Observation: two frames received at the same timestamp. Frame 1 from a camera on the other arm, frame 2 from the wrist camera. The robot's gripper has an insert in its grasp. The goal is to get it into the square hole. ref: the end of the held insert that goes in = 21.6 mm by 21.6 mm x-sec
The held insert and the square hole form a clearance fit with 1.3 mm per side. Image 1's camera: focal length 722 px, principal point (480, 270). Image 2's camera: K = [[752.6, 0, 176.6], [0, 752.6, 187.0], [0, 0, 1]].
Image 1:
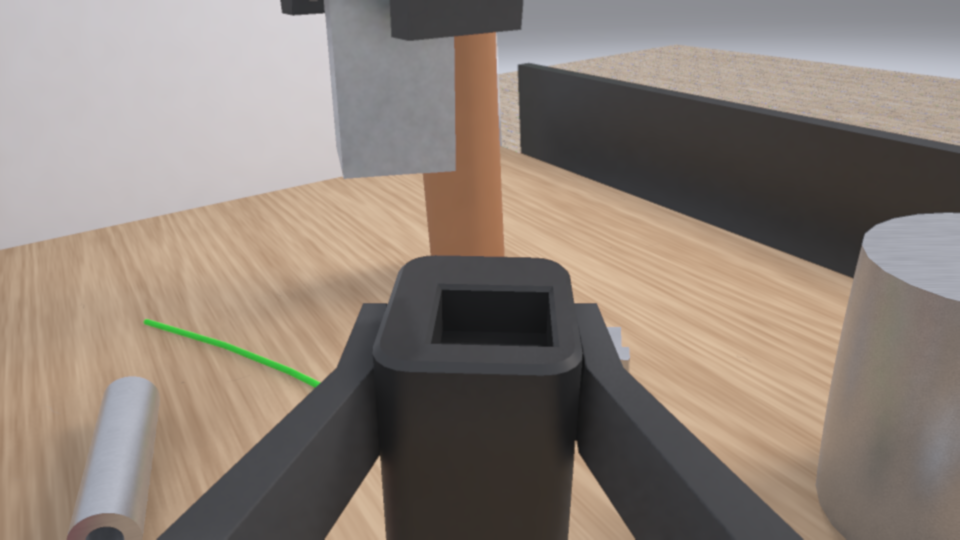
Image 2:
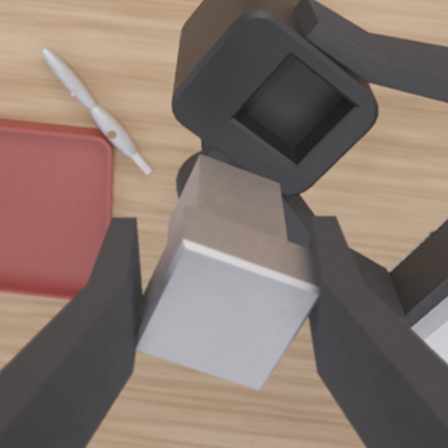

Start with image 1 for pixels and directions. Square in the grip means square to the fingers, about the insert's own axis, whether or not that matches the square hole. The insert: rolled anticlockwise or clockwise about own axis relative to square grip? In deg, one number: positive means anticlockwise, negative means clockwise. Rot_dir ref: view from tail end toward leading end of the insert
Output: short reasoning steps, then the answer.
Across its leading end, its midline runs from (339, 162) to (444, 155)
Square in the fingers, that would run from (345, 168) to (436, 149)
So it's rolled about 24° clockwise
Answer: -24
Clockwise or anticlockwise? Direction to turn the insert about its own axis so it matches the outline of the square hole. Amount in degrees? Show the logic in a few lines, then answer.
Across its leading end, its midline runs from (339, 162) to (444, 155)
Matched to the square hole, that would run from (340, 158) to (445, 159)
So it's rolled about 16° anticlockwise
Answer: 16 degrees clockwise
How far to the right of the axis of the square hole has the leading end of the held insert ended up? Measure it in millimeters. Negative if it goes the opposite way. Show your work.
Leading end at (393, 158), square hole at (493, 312)
Gap along the axis ≈ 30.5 mm
Pushed straight in, it lands at (399, 291)
Its miss has a component of 93.3 px to the left
Scale that way ≈ 4.61 px/mm
Offset = 93.3 / 4.61 = 20.2 mm
Answer: -20.2
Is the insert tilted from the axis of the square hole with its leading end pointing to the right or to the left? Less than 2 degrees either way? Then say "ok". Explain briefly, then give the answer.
Leading end at (393, 158)
20 mm back along its center line: (388, 58)
If it were straight, that would be at (388, 58)
The difference has a component of 0.0 px to the right
At about 5.21 px/mm, that's 0.0 / 5.21 = 0.0 mm
Its tail end leans asin(0.0 / 20) = 0° that way
Answer: ok
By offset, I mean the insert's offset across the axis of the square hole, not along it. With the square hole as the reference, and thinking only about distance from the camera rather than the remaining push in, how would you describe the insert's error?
Further from the camera than the target
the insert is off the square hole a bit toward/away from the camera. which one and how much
away, 10.8 mm
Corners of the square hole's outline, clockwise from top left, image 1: (441, 285), (548, 288), (554, 344), (430, 341)
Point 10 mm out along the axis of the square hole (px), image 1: (494, 270)
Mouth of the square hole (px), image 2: (294, 113)
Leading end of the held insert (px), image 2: (223, 202)
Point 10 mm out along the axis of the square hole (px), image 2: (297, 129)
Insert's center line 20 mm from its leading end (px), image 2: (223, 247)
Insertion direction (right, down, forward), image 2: [0.05, -0.50, 0.86]
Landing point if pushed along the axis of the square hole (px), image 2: (222, 148)
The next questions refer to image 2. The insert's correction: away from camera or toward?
Toward the camera.
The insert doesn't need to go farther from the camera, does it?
No, it doesn't.
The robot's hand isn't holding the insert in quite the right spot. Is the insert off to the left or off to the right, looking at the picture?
It's off to the left.
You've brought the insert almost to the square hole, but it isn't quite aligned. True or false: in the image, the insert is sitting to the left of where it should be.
True
